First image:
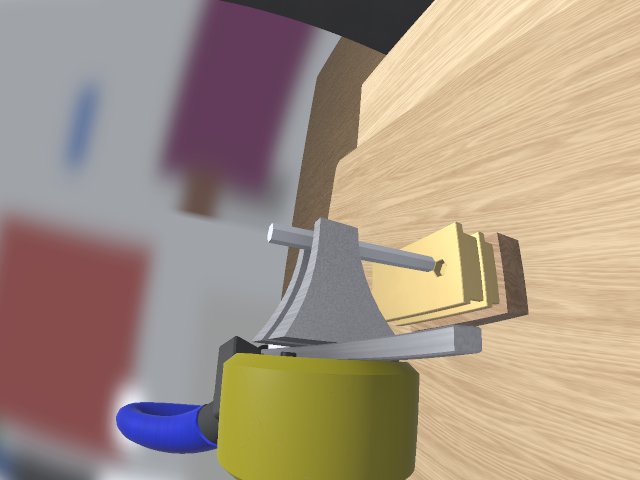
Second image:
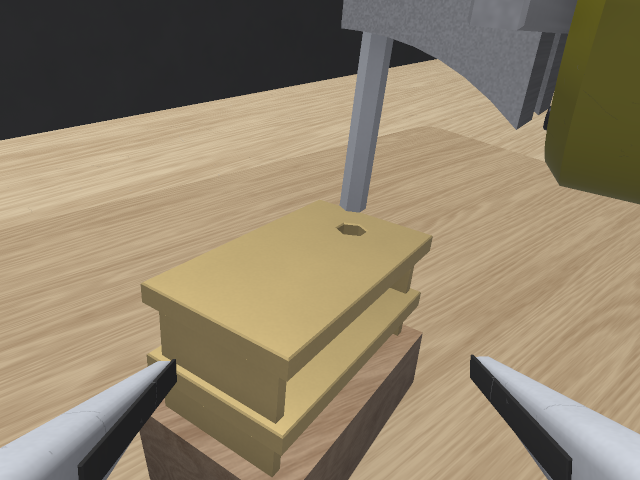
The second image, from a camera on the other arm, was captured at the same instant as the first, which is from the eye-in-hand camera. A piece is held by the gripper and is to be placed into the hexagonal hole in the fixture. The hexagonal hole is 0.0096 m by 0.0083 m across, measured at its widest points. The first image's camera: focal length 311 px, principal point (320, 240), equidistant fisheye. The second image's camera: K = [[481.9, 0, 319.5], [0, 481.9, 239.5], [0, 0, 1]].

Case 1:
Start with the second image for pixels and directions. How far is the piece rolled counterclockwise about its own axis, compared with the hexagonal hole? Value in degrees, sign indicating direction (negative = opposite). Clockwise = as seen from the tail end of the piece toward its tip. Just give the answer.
0.6
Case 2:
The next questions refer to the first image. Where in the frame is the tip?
(430, 264)
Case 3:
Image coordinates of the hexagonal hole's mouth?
(439, 268)
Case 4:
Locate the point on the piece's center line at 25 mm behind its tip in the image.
(393, 257)
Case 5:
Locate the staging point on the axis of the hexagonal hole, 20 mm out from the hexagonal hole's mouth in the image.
(412, 261)
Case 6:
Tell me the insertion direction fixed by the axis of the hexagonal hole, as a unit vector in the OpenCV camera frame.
[0.89, 0.23, 0.39]
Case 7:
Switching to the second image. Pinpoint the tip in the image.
(352, 207)
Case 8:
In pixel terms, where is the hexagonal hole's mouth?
(351, 229)
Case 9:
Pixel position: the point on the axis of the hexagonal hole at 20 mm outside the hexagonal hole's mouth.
(359, 168)
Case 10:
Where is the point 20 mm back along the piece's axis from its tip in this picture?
(361, 144)
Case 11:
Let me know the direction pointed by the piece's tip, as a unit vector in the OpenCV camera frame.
[-0.10, 0.88, 0.47]
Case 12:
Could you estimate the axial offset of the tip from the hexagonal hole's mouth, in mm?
7.4
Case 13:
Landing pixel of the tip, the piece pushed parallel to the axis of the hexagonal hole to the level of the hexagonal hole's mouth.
(349, 228)
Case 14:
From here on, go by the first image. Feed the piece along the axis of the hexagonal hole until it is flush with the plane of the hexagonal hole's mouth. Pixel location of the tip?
(439, 267)
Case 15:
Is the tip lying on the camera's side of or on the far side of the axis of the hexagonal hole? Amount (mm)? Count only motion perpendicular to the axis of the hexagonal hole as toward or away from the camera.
0.4 mm to the far side
